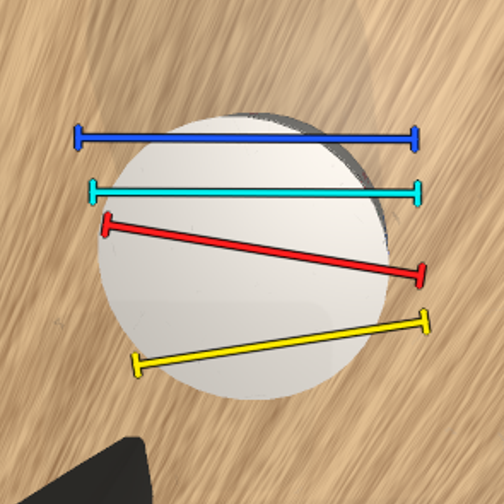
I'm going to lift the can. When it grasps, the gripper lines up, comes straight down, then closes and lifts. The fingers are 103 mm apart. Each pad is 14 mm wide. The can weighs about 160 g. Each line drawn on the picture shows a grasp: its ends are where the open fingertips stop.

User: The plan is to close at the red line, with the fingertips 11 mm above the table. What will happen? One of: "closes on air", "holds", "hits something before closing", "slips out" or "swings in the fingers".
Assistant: holds
